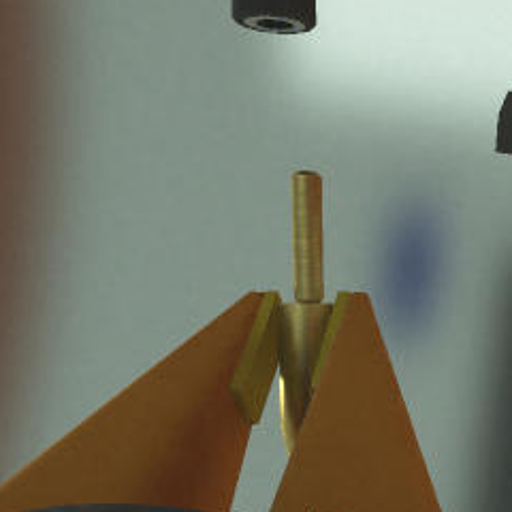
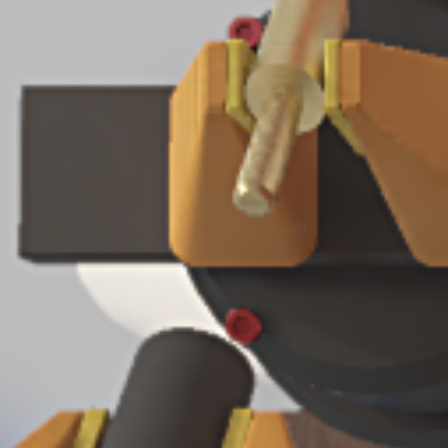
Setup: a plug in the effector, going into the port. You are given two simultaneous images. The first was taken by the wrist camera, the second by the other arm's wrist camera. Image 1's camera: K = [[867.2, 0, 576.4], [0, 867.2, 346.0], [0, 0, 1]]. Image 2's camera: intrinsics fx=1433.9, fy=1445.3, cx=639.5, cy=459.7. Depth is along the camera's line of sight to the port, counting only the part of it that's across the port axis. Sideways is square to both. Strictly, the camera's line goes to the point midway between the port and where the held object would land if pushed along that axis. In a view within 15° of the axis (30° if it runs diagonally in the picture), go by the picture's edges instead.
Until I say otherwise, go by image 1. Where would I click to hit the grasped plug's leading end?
(306,171)
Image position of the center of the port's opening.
(274,24)
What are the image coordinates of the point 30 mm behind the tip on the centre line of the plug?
(310,388)
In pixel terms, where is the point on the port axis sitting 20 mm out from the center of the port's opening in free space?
(278,179)
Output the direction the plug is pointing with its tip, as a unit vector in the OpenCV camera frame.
[0.01, -1.00, -0.09]
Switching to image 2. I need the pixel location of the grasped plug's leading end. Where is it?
(253,203)
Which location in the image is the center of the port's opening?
(196,369)
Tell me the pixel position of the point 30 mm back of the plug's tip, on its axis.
(304,38)
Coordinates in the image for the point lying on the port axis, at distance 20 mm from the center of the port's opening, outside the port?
(240,230)
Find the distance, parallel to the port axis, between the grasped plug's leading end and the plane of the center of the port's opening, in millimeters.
18 mm
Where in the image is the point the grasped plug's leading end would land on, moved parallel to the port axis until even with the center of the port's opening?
(212,332)
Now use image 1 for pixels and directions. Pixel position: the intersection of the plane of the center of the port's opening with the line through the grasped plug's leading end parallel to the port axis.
(303,33)
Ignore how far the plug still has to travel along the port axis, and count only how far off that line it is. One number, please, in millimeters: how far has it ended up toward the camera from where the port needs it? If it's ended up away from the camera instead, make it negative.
-3 mm
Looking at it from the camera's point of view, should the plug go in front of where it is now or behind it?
front
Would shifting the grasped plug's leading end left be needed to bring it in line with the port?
yes
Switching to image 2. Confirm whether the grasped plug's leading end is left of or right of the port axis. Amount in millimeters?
0 mm
